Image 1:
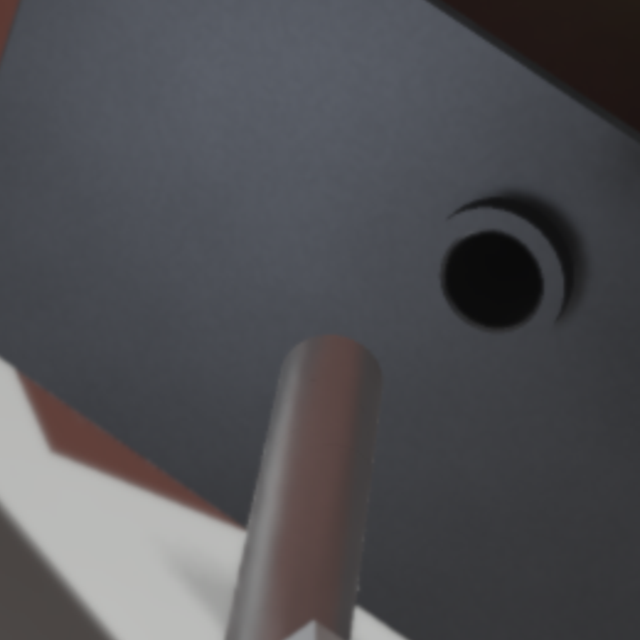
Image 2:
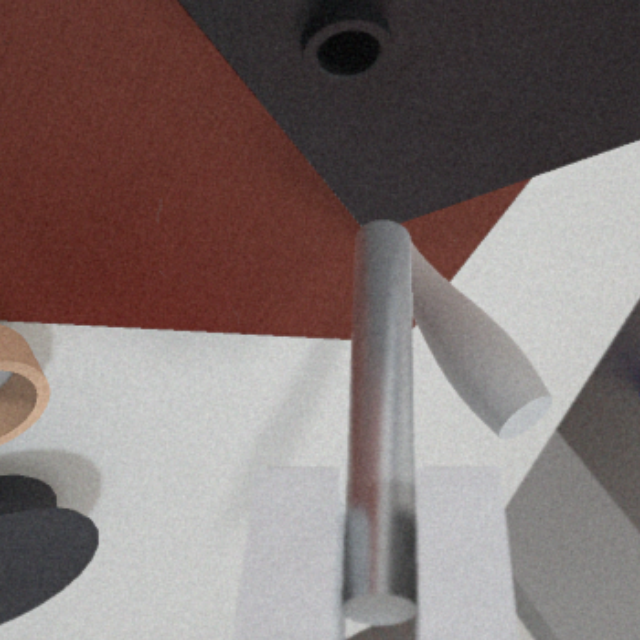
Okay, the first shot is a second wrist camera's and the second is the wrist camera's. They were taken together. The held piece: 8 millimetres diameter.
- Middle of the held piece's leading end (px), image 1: (331, 380)
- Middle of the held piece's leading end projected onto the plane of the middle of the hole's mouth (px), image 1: (462, 247)
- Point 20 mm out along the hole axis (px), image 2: (370, 169)
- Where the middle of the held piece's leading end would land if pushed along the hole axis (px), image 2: (351, 74)
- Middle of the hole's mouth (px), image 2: (348, 55)
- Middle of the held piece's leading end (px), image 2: (382, 241)
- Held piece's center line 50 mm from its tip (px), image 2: (379, 555)
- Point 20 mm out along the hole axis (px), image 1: (409, 370)
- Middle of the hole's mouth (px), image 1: (491, 281)
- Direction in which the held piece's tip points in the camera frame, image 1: [0.10, -0.65, 0.76]
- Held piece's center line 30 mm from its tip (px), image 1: (290, 627)
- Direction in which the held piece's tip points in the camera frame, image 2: [-0.01, -0.82, 0.57]
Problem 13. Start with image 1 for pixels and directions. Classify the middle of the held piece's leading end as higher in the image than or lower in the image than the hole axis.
Higher
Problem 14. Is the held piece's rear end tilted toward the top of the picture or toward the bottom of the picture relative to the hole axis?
Down
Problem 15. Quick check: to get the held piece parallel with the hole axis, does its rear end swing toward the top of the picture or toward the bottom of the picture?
Up
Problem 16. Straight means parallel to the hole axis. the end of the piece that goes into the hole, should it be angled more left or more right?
right
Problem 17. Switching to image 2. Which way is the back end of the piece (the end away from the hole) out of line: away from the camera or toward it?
Toward it
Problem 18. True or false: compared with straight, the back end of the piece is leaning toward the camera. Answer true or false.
true
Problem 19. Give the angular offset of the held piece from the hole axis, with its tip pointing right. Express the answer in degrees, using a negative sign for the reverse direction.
8
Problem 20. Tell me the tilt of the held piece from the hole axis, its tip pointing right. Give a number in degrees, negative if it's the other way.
8
